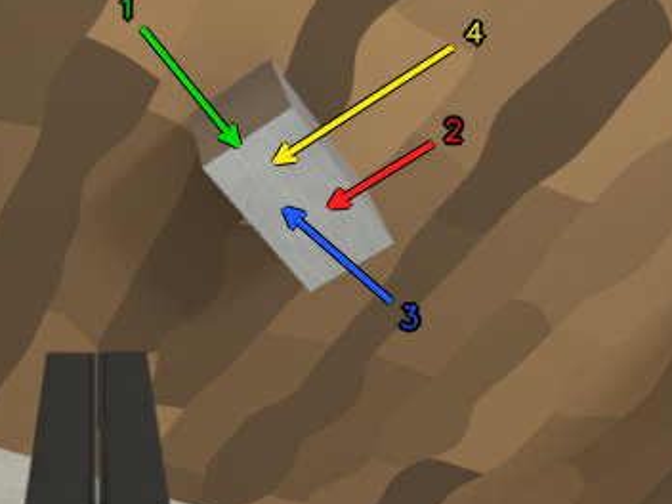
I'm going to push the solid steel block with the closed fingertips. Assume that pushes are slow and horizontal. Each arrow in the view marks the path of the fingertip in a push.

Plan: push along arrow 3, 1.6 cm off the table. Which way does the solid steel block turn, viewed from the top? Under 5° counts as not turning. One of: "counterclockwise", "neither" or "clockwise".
clockwise
